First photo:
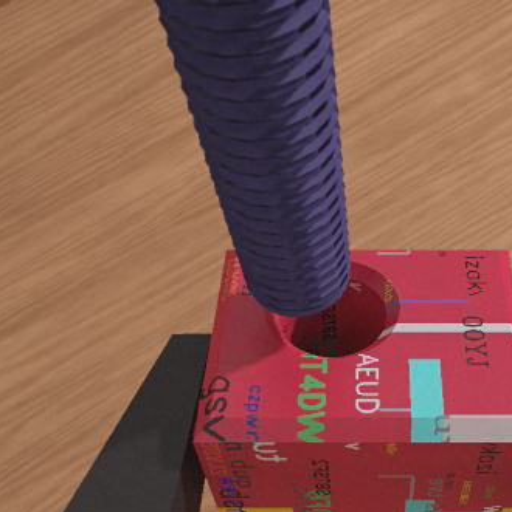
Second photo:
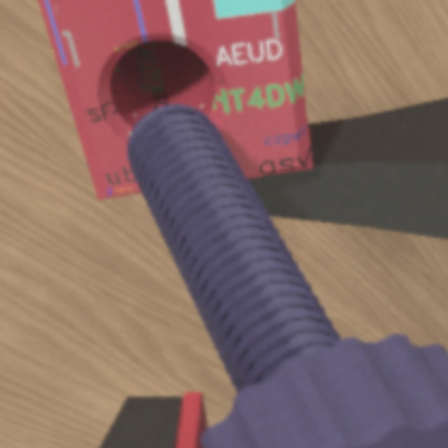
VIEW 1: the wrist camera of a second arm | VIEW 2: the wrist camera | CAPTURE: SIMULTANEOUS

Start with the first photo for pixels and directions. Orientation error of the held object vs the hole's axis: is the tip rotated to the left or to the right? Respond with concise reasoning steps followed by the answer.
Tip at [298, 274]
30 mm back along its center line: [269, 125]
If it were straight, that would be at [279, 90]
The difference has a component of 11.9 px to the left
At about 8.82 px/mm, that's 11.9 / 8.82 = 1.3 mm
Its rear end leans asin(1.3 / 30) = 2° that way, so its tip points to the right
=> Right
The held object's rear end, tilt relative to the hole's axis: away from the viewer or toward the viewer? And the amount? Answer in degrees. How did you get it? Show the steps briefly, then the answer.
If it were straight, the held object would be seen about 45° from end-on
It's seen about 34° from end-on
Its rear end leans 45 - 34 = 11° toward the viewer, so its tip points away from the viewer
=> Toward, 11°
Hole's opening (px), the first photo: [332, 306]
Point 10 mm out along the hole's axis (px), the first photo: [329, 260]
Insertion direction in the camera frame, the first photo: [0.00, 0.61, 0.79]
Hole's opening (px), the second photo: [164, 97]
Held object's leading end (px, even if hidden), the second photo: [172, 147]
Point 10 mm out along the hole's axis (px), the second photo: [169, 130]
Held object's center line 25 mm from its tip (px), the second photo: [220, 236]
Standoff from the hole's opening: 7.0 mm
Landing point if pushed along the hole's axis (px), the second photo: [169, 123]
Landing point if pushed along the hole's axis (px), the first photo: [302, 306]
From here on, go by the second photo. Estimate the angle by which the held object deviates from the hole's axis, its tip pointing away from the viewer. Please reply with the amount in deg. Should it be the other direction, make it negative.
-1
